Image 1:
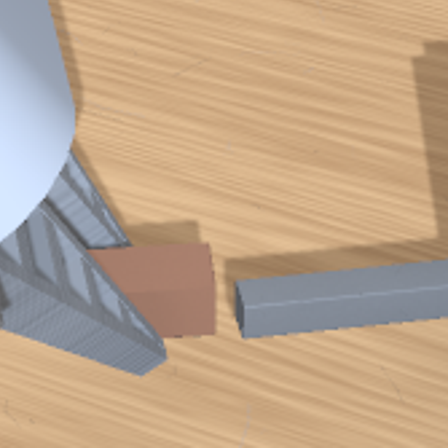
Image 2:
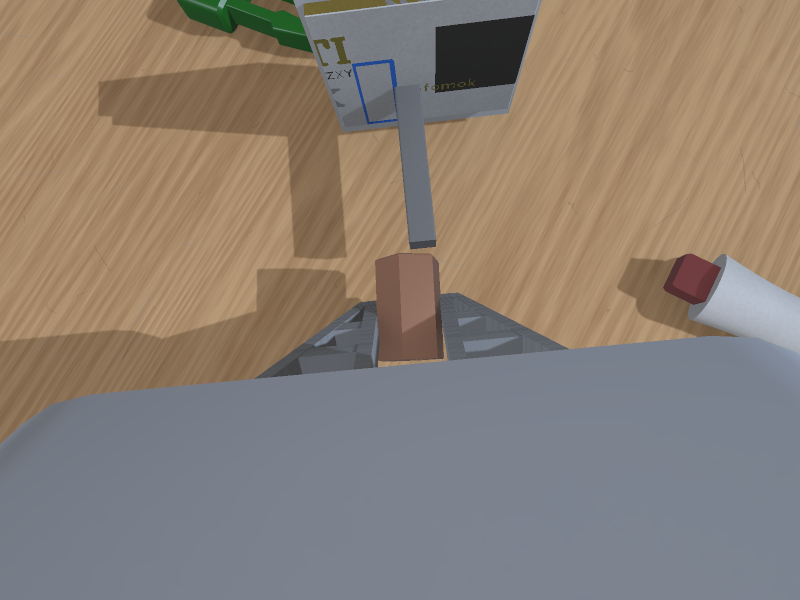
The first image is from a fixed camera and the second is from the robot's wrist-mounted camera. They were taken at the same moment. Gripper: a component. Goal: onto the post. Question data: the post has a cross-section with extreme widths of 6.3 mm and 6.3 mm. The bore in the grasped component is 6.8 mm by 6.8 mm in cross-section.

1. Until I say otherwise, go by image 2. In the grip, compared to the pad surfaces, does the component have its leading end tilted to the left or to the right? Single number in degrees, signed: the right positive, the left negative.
2.7
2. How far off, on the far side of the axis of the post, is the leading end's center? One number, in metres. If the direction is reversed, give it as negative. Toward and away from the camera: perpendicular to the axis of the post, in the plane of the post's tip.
-0.0011
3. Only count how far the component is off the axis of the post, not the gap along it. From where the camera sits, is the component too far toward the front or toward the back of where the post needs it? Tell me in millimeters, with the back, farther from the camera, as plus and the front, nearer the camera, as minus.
-1.1 mm
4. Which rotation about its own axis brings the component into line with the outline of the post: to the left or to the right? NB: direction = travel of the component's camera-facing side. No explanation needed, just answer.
Left
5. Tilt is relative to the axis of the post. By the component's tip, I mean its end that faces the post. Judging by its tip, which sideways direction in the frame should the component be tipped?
Left
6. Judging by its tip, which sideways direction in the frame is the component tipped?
Right
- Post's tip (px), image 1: (239, 309)
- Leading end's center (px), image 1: (209, 289)
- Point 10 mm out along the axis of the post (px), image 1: (173, 316)
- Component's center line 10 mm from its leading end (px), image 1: (143, 293)
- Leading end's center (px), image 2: (407, 260)
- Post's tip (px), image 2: (422, 244)
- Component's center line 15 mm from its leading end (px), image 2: (410, 323)
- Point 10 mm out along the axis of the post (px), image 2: (427, 285)
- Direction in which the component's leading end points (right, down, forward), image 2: [-0.04, -0.99, 0.15]
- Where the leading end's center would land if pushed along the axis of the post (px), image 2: (406, 245)
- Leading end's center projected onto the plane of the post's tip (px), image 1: (233, 286)
